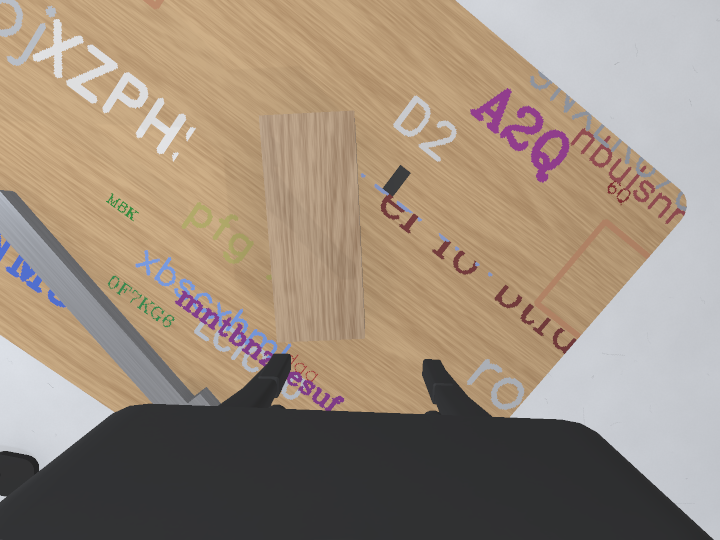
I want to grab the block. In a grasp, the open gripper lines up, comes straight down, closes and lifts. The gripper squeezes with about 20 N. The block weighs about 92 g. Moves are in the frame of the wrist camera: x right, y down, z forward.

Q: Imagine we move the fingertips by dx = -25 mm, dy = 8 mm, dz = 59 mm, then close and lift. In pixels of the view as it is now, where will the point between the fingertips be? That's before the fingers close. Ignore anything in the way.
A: (310, 352)

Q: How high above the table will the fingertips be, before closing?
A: 17 mm

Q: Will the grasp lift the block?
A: No
